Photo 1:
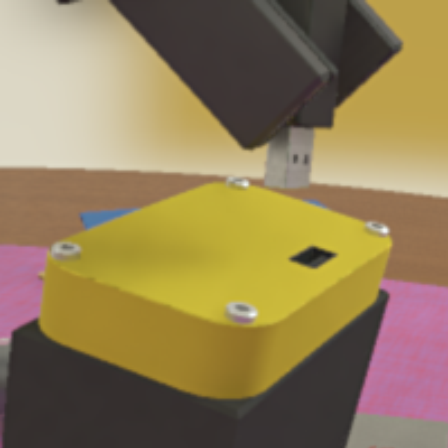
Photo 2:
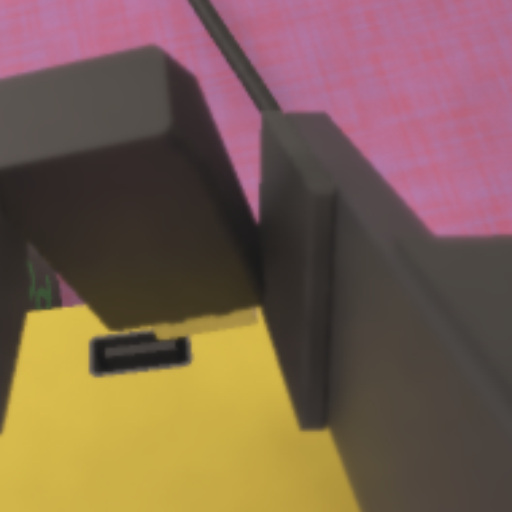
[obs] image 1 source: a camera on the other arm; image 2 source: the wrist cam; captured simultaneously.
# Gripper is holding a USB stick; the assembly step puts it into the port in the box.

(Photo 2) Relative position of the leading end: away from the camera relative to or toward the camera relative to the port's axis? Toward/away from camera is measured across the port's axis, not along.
toward

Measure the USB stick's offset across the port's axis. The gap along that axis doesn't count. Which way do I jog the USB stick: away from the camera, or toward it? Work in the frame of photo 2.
away

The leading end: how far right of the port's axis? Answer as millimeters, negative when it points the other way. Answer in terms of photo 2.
9.2

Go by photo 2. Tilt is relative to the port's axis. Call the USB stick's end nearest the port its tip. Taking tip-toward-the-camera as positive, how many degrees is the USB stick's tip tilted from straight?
-11 degrees

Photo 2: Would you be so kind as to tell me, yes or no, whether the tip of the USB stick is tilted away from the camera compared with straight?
Yes

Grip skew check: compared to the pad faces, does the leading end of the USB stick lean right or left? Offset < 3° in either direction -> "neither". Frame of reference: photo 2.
right

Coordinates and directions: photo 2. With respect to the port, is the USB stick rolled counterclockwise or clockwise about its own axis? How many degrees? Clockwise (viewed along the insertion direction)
clockwise, 1°

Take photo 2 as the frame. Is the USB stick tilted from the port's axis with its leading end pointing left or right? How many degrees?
right, 10°

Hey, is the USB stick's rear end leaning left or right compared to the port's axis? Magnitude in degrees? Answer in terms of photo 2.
left, 10°

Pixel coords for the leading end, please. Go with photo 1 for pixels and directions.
[286, 187]

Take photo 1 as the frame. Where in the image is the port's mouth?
[313, 257]

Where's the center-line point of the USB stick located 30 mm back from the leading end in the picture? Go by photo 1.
[302, 33]

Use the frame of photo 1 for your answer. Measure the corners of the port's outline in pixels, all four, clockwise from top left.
[289, 260], [313, 246], [336, 254], [313, 268]

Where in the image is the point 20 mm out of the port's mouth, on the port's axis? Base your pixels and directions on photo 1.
[337, 164]

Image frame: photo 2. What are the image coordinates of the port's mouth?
[139, 351]

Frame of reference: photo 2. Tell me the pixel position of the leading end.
[206, 315]

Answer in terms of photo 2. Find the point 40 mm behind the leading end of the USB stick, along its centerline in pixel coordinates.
[108, 160]

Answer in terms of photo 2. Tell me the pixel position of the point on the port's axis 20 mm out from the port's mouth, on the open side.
[117, 264]

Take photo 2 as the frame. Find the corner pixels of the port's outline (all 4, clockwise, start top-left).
[92, 340], [185, 329], [188, 362], [93, 373]

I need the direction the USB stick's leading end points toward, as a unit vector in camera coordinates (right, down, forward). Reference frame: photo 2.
[0.27, 0.46, 0.85]

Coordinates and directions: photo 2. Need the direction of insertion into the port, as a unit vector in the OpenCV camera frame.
[0.14, 0.65, 0.74]

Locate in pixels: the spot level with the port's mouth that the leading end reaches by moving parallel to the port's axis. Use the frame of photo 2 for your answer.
[216, 378]

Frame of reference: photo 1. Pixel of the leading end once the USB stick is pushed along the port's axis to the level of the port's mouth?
[269, 259]

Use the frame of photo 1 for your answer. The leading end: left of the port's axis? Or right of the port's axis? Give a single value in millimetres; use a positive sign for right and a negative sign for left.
-8.3

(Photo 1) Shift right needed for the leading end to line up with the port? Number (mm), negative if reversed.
8.3

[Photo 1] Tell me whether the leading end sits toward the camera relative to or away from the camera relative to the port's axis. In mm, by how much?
toward, 7.5 mm

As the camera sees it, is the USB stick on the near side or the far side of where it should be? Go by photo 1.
the near side
